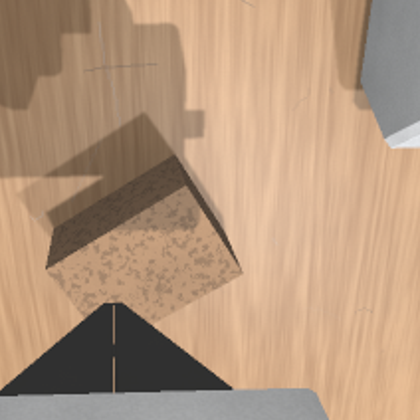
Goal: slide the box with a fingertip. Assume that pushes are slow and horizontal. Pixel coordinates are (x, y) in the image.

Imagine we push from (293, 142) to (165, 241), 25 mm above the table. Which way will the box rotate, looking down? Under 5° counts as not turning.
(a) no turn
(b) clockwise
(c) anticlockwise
a
